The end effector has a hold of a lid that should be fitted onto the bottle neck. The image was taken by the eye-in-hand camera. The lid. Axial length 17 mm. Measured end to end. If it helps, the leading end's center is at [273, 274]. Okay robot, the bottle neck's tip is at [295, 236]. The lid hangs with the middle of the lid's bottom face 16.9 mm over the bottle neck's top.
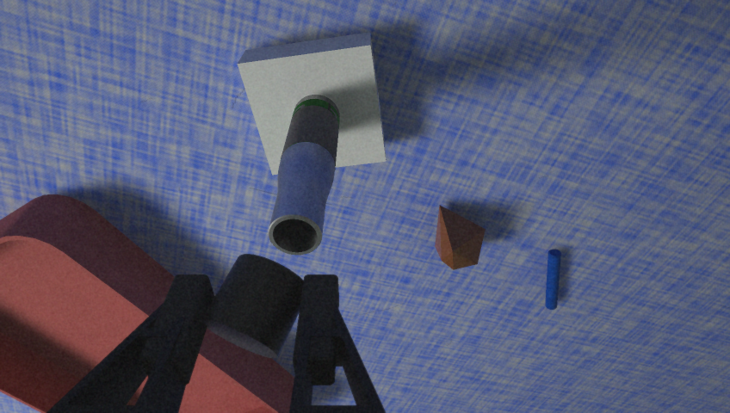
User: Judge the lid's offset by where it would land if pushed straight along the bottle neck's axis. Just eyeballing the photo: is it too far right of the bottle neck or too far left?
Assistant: It's too far left.
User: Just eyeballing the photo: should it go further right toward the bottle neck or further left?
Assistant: It should go further right.
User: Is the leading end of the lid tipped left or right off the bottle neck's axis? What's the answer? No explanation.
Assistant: right
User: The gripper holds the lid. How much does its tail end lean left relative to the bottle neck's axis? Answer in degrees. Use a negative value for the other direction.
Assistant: 16
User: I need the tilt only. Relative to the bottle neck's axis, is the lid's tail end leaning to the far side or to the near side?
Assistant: far side
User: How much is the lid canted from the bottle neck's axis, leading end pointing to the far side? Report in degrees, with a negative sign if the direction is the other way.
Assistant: -25
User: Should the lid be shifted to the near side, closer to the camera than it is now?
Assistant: No
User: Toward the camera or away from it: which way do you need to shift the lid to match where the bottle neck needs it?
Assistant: Away
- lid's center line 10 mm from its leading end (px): [253, 312]
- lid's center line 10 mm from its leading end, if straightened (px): [266, 307]
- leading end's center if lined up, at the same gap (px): [286, 282]
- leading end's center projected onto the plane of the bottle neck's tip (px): [283, 228]
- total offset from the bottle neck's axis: 3.9 mm
